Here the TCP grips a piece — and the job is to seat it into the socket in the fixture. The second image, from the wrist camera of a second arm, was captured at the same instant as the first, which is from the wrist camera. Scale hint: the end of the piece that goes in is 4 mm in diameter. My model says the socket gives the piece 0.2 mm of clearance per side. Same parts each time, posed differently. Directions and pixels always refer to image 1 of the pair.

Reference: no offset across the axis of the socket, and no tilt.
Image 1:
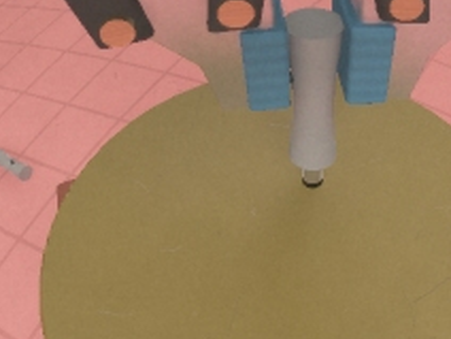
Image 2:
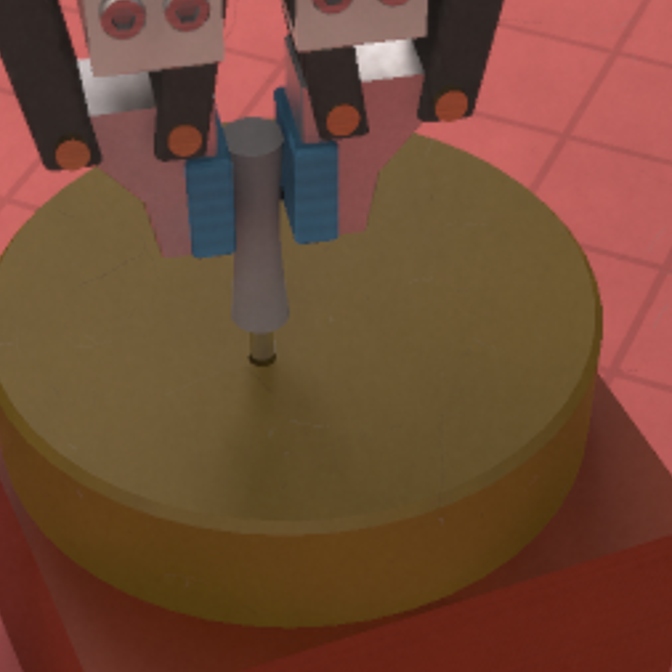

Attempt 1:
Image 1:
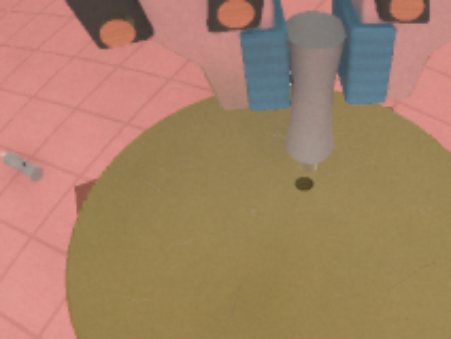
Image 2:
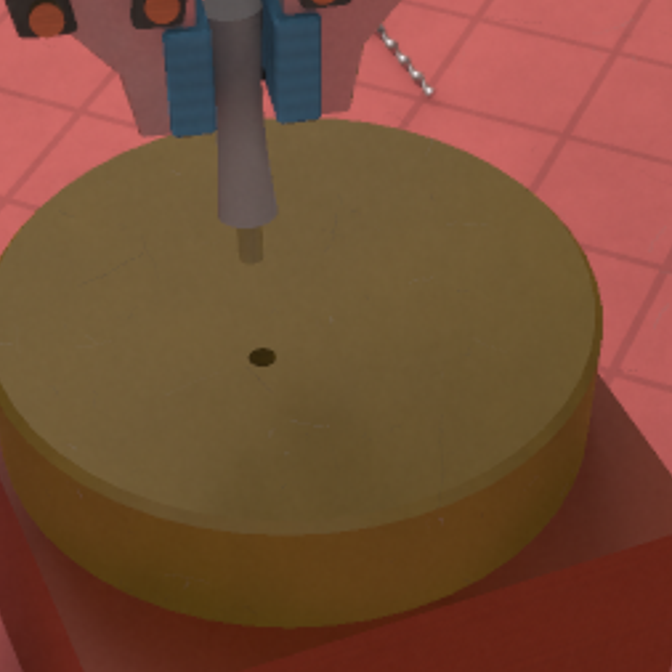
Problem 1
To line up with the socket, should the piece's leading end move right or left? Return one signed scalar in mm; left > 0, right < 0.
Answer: 0.8

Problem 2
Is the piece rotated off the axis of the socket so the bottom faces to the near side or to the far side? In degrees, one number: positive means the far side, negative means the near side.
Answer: 6.9

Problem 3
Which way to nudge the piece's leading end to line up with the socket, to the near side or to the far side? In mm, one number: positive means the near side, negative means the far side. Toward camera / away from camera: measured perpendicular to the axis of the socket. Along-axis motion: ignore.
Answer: -6.2

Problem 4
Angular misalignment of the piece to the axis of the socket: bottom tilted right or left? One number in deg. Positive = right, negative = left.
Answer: -1.7

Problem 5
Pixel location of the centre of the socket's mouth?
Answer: (304, 183)

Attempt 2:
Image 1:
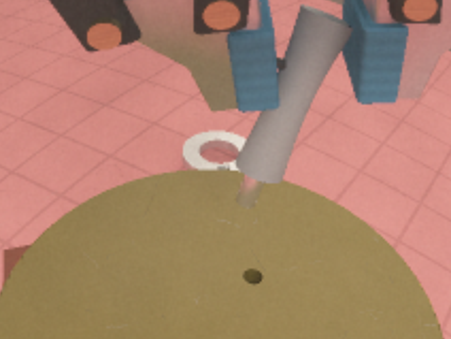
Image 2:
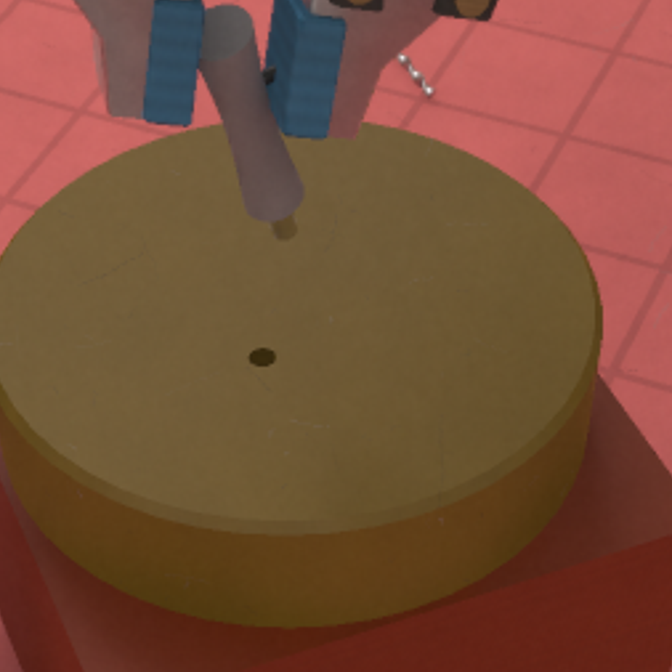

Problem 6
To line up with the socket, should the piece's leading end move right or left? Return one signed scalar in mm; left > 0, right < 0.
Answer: -4.2

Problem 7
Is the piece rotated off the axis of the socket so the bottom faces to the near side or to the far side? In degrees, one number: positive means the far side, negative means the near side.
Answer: -13.4

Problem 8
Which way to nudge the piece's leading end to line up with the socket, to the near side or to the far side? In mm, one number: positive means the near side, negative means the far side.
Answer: -1.2

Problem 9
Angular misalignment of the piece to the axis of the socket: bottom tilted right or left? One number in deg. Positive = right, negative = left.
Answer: -11.3

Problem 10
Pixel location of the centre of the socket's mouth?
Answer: (252, 276)
